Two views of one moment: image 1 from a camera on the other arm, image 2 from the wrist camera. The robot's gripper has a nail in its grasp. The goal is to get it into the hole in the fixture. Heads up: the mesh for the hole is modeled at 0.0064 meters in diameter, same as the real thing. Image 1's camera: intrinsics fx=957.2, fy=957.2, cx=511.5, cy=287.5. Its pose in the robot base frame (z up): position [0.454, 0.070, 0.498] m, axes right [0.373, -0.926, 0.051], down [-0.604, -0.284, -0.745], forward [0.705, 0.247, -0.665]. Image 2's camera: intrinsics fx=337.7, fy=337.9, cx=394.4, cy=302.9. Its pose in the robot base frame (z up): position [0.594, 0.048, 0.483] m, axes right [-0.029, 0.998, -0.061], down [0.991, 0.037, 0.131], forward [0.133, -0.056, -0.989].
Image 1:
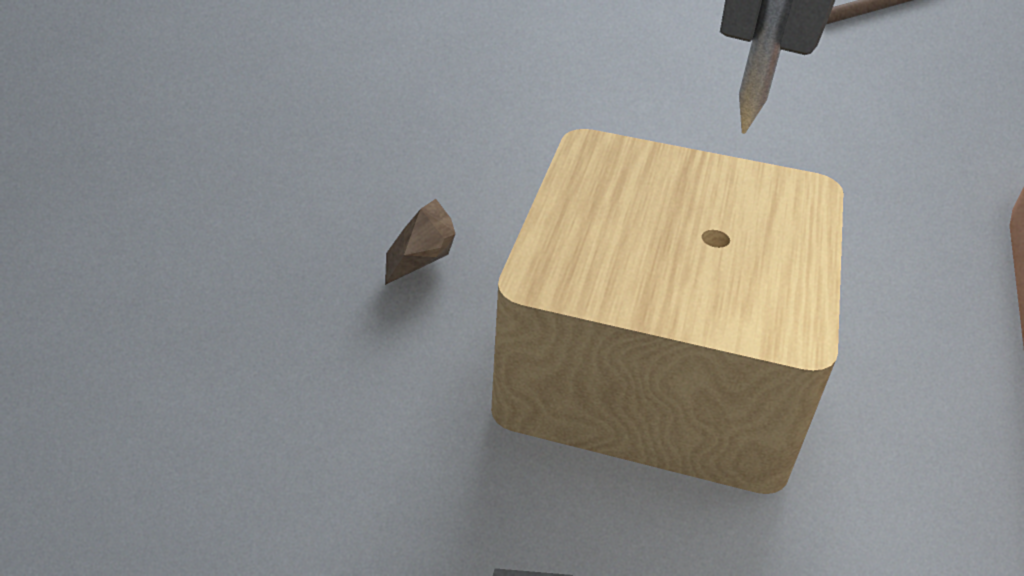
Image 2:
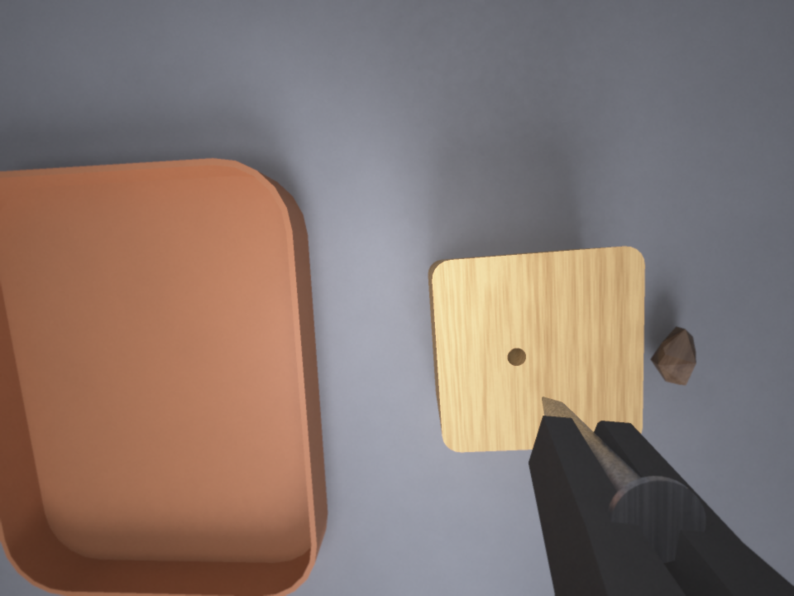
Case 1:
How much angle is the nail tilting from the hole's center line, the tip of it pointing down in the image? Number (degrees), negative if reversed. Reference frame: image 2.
1
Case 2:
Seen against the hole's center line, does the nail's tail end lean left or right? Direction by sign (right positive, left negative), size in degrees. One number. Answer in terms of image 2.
-1
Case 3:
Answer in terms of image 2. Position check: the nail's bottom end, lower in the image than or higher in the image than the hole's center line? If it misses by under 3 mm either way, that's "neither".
lower
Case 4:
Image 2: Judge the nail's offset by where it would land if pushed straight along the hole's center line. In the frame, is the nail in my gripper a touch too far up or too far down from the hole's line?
down
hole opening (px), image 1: (715, 238)
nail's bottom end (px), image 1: (743, 132)
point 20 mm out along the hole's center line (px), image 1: (734, 163)
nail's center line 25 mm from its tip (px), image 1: (772, 21)
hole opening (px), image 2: (516, 357)
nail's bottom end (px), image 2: (543, 398)
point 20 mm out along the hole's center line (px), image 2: (537, 377)
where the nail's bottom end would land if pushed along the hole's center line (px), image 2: (515, 368)
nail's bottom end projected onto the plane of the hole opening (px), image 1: (719, 228)
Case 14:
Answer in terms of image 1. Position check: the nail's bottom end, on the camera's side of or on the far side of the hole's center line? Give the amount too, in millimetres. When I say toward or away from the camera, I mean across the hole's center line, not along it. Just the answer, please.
far side, 4.0 mm
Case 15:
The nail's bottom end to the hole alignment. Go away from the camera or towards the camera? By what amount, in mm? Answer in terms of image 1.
towards, 4.0 mm
